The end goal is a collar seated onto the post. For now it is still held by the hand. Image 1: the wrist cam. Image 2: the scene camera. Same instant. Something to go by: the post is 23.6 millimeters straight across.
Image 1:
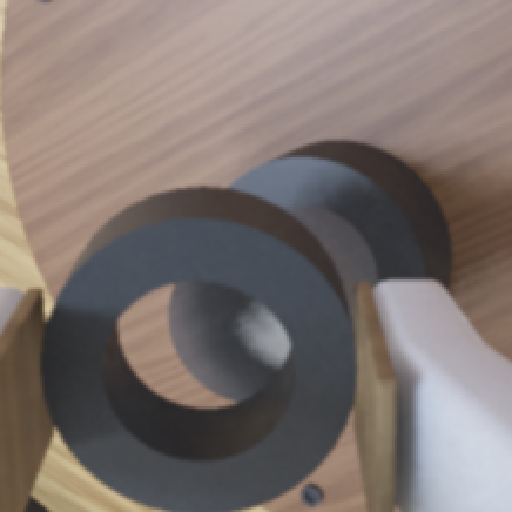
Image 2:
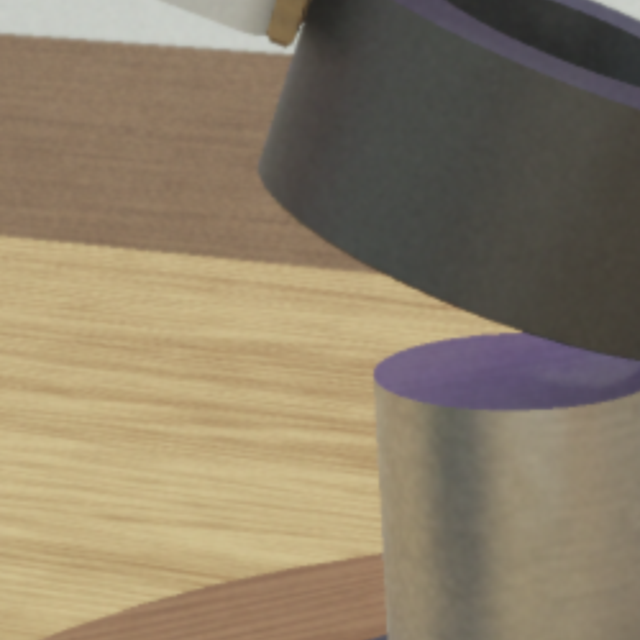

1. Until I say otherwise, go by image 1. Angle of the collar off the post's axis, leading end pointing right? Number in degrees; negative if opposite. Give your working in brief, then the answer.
Leading end at (205, 326)
10 mm back along its center line: (202, 351)
If it were straight, that would be at (174, 348)
The difference has a component of 25.7 px right
At about 7.03 px/mm, that's 25.7 / 7.03 = 3.7 mm
Its rear end leans asin(3.7 / 10) = 22° that way, so its leading end points left
Answer: -22
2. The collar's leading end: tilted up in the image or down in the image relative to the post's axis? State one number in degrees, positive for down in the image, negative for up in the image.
-1
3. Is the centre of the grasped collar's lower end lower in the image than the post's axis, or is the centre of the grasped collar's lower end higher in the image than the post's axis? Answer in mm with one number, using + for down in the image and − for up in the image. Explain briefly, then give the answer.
Leading end at (205, 326), post at (241, 326)
Gap along the axis ≈ 8.7 mm
Pushed straight on, it lands at (230, 309)
Its miss has a component of 15.8 px up in the image
Scale that way ≈ 6.64 px/mm
Offset = 15.8 / 6.64 = 2.4 mm
Answer: -2.4
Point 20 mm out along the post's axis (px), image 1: (182, 370)
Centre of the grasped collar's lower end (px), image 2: (495, 255)
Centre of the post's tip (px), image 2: (520, 369)
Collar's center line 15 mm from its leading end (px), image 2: (559, 75)
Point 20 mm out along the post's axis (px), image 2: (512, 115)
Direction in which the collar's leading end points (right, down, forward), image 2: [-0.37, 0.84, 0.41]
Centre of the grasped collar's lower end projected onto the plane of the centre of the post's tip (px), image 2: (499, 362)
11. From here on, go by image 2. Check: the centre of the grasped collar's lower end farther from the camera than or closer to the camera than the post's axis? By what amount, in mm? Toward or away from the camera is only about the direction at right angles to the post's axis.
Farther, 2.5 mm
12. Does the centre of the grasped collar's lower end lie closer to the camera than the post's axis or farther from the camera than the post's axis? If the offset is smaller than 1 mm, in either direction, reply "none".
Farther
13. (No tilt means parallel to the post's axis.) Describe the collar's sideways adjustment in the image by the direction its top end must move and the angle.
Left, 21°
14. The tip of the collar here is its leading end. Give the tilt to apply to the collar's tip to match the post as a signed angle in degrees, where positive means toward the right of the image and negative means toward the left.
+21°
